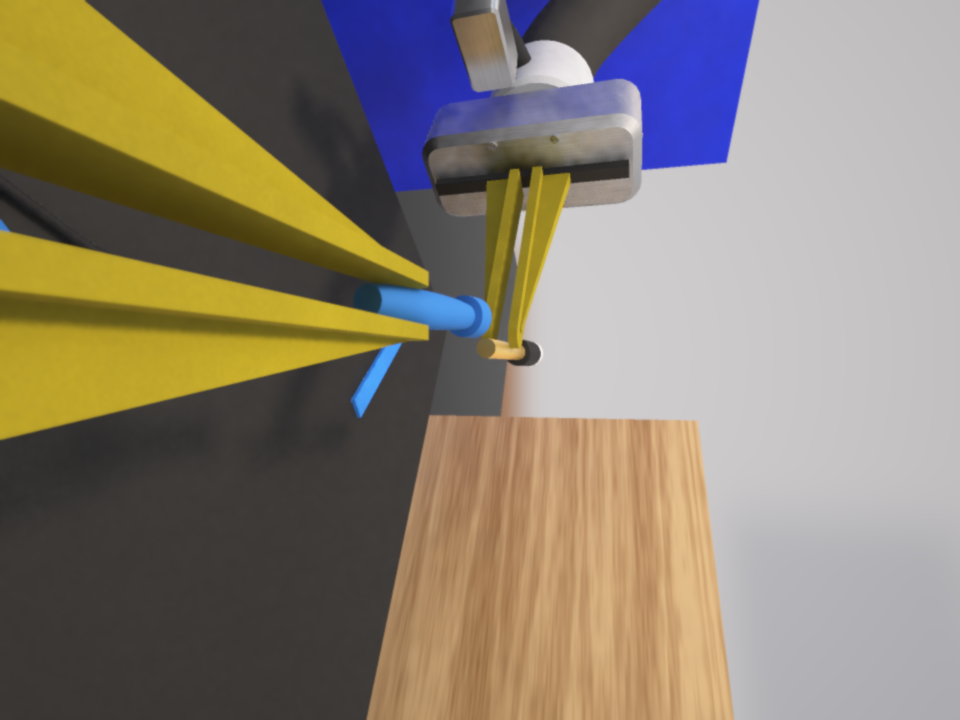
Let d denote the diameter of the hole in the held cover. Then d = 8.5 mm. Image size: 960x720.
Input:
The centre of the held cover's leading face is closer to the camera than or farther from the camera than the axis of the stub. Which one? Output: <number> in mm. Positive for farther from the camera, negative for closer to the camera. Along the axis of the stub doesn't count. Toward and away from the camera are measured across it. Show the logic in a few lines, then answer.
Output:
Leading end at (473, 317), stub at (486, 348)
Gap along the axis ≈ 16.2 mm
Pushed straight on, it lands at (484, 321)
Its miss has a component of 7.0 px farther from the camera
Scale that way ≈ 2.45 px/mm
Offset = 7.0 / 2.45 = 2.9 mm
Final answer: +2.9
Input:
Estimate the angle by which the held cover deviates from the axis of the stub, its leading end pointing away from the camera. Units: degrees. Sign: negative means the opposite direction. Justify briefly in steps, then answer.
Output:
If it were straight, the held cover would be seen about 17° from end-on
It's seen about 25° from end-on
Its tail end leans 25 - 17 = 8° farther from the camera, so its leading end points closer to the camera
Final answer: -8
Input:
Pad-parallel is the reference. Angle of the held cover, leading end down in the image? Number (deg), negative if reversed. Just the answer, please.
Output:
-1
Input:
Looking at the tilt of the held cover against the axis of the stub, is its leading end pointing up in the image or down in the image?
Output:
Up
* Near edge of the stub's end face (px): (495, 350)
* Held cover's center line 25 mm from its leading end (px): (440, 312)
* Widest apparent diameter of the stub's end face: 20 px
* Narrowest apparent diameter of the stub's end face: 19 px
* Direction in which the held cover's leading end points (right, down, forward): [0.42, 0.01, 0.91]
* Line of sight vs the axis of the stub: 15 deg
